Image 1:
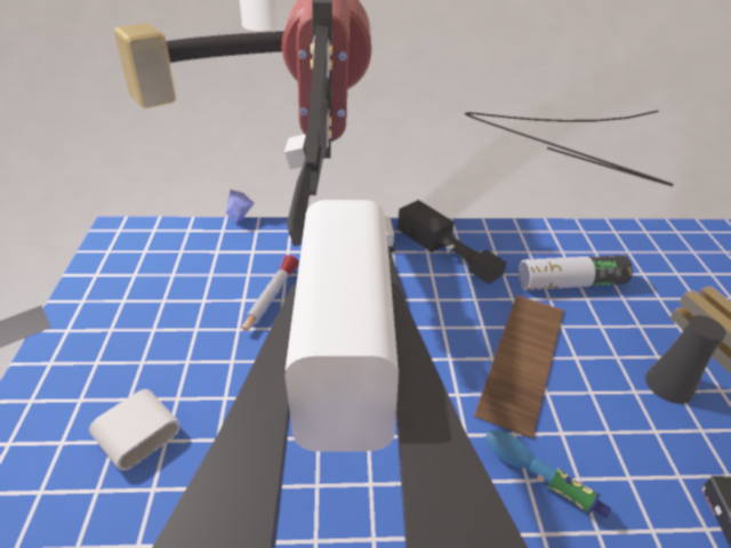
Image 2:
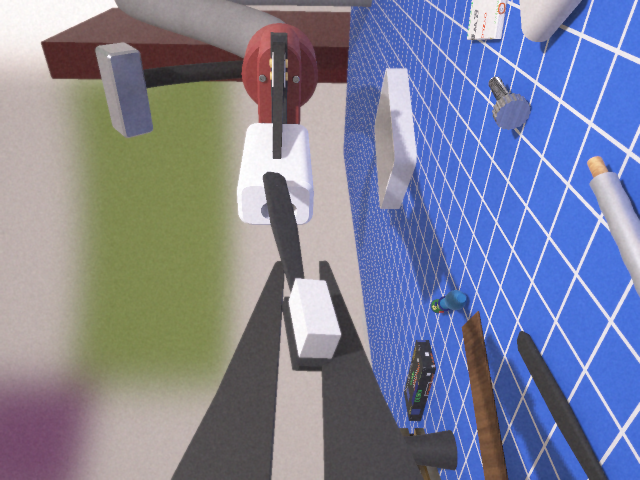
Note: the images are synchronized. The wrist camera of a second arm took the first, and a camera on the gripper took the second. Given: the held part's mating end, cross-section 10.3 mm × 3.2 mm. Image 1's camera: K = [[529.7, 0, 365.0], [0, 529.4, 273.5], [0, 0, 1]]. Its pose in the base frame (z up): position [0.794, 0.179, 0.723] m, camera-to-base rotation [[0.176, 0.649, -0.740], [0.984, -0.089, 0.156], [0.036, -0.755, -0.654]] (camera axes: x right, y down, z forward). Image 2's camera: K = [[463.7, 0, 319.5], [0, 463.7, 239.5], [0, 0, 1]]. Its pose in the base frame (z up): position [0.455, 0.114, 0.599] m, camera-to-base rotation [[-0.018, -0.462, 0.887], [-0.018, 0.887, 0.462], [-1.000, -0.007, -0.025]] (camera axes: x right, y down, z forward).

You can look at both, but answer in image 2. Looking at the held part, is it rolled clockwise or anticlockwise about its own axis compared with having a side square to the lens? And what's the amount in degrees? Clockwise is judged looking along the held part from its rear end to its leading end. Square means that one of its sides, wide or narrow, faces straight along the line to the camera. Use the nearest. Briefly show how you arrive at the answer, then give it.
Across its leading end, its midline runs from (266, 172) to (279, 175)
Square to the camera, that would run from (266, 175) to (280, 172)
So it's rolled about 23° clockwise
Answer: 23° clockwise
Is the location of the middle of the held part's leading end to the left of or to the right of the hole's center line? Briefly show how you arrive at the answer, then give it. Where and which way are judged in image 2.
Leading end at (273, 173), hole at (279, 211)
Gap along the axis ≈ 1.6 mm
Pushed straight in, it lands at (273, 172)
Its miss has a component of 7.1 px to the left
Scale that way ≈ 2.19 px/mm
Offset = 7.1 / 2.19 = 3.2 mm
Answer: left
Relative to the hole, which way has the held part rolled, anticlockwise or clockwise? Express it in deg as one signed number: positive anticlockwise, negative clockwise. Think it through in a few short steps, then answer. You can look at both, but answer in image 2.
Across its leading end, its midline runs from (266, 172) to (279, 175)
Matched to the hole, that would run from (266, 174) to (280, 173)
So it's rolled about 13° clockwise
Answer: -13
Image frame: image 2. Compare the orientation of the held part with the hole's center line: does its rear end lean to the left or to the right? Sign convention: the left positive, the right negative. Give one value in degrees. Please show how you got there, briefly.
Leading end at (273, 173)
50 mm back along its center line: (287, 240)
If it were straight, that would be at (270, 241)
The difference has a component of 17.3 px to the right
At about 2.81 px/mm, that's 17.3 / 2.81 = 6.2 mm
Its rear end leans asin(6.2 / 50) = 7° that way, so its leading end points to the left
Answer: -7
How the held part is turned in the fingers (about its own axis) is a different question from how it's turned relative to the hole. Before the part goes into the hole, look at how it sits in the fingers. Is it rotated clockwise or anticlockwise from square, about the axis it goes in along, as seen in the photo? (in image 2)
It's rotated clockwise from square.
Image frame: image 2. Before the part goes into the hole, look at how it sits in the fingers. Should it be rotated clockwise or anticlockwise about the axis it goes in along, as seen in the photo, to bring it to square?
It should be rotated anticlockwise.
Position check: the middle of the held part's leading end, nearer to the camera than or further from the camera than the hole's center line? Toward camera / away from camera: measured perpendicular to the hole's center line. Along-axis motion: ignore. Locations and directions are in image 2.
nearer
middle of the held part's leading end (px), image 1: (293, 238)
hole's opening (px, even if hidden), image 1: (355, 247)
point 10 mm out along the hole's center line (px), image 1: (355, 230)
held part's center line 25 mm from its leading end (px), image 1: (299, 207)
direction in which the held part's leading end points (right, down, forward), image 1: [0.02, 0.52, -0.85]
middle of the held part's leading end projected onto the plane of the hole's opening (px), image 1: (292, 241)
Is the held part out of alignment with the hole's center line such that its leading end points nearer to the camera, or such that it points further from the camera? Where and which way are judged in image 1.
nearer
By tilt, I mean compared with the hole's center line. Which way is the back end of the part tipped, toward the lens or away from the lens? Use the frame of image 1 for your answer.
Away from the lens
